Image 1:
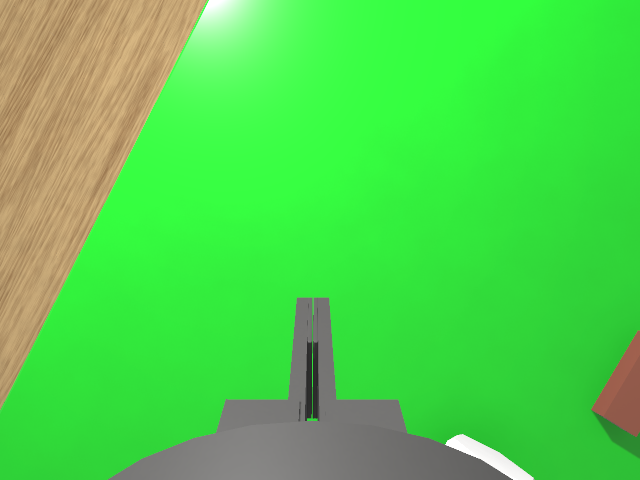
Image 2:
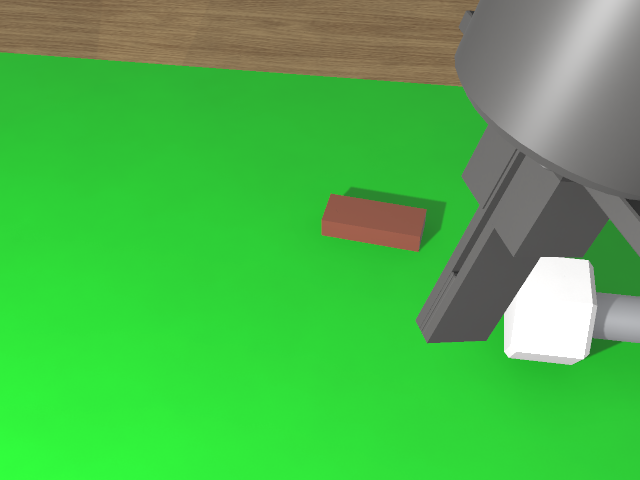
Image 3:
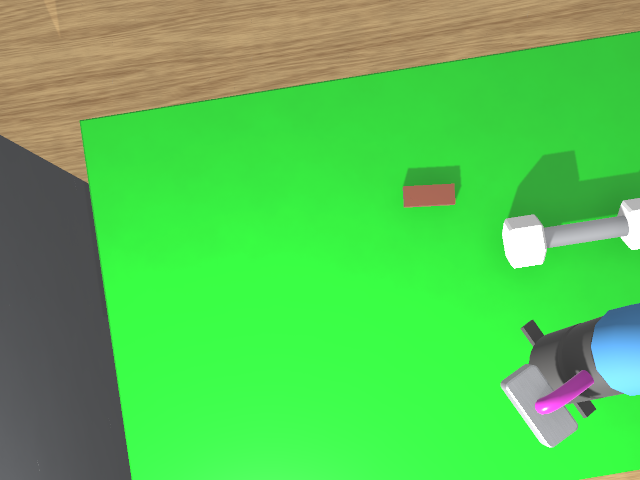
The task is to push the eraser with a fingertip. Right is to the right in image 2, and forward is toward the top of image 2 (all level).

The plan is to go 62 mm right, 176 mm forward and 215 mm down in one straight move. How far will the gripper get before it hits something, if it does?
About 192 mm
